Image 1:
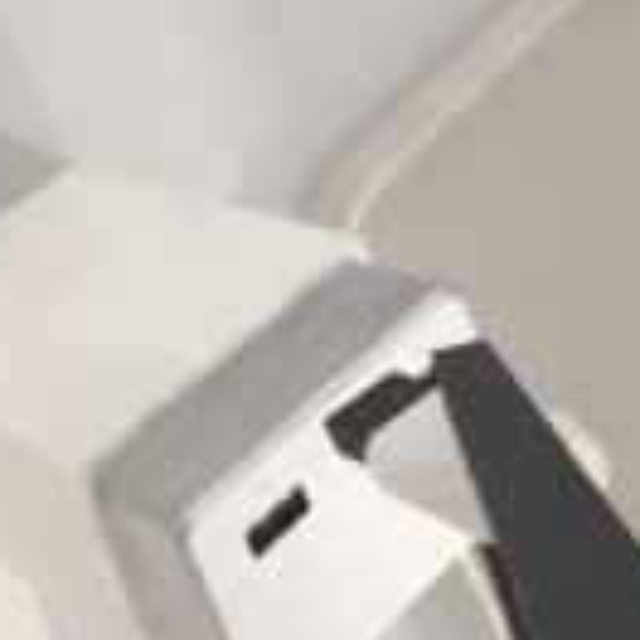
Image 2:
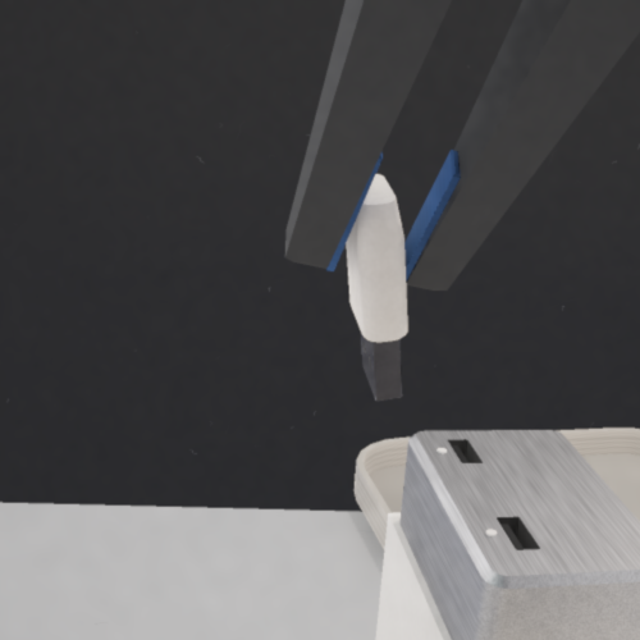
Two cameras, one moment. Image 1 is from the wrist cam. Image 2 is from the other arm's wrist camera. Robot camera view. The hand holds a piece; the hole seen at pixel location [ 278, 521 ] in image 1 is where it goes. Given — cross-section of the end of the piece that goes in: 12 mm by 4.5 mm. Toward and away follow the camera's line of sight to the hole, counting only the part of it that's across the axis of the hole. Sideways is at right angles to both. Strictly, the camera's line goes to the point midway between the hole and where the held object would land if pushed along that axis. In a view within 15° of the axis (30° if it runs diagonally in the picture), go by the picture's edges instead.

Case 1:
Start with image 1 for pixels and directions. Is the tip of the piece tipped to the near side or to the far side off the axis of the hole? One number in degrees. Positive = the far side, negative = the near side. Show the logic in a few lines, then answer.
Tip at (365, 410)
10 mm back along its center line: (412, 430)
If it were straight, that would be at (428, 435)
The difference has a component of 14.4 px to the near side
At about 6.34 px/mm, that's 14.4 / 6.34 = 2.3 mm
Its tail end leans asin(2.3 / 10) = 13° that way, so its tip points to the far side
Answer: 13
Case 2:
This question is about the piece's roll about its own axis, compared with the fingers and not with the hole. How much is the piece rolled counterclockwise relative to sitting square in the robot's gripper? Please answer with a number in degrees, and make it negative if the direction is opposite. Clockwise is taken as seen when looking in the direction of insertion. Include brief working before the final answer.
Across its tip, its midline runs from (327, 437) to (401, 383)
Square in the fingers, that would run from (326, 434) to (402, 386)
So it's rolled about 3° counterclockwise
Answer: 3
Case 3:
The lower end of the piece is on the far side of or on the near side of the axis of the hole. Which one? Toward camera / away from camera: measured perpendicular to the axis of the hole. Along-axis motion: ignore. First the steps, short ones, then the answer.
Image 1: tip at (365, 410), hole at (278, 521)
Image 2: tip at (382, 381), hole at (517, 532)
Let g be the gap along the axis, d the offset away from image 1's camera, and s the offset downward in image 1
s ≈ -17.6 mm
In image 1 it looks 4.8 mm out along the axis: 0.71 g + 0.7 d + 0.04 s = 4.8
In image 2 it looks -26.3 mm across the axis (right is positive): 0.51 d + 0.86 s = -26.3
Solving: g = 29.3 mm, d = -21.9 mm
Answer: near side
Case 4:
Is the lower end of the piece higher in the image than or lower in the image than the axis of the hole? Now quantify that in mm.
17.6 mm higher
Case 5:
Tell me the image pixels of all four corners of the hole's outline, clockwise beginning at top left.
(242, 534), (301, 481), (312, 508), (254, 562)
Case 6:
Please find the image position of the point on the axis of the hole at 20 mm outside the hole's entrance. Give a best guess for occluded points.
(381, 577)
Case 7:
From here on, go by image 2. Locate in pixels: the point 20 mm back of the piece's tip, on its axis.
(376, 274)
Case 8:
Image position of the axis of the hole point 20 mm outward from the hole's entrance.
(532, 434)
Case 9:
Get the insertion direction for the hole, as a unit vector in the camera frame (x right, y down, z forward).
[-0.11, 0.93, 0.34]
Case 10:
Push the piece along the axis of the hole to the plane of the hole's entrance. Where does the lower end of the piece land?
(367, 535)
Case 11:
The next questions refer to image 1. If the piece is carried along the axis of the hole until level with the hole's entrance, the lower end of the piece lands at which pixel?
(212, 349)
